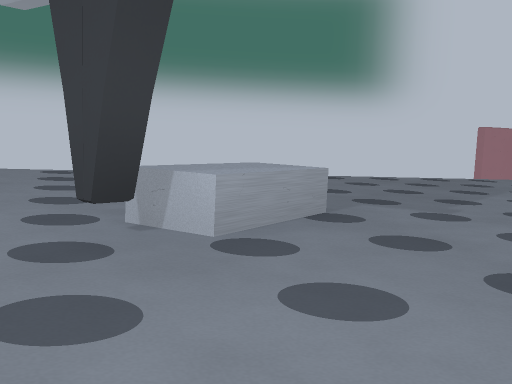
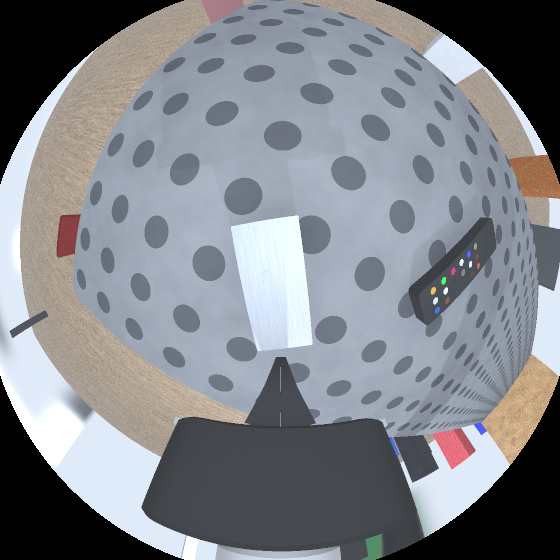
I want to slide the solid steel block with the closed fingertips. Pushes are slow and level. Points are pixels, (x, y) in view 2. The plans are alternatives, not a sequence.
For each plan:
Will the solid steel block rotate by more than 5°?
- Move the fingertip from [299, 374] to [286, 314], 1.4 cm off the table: No
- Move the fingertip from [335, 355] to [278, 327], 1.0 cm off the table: Yes
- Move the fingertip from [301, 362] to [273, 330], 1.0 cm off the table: Yes
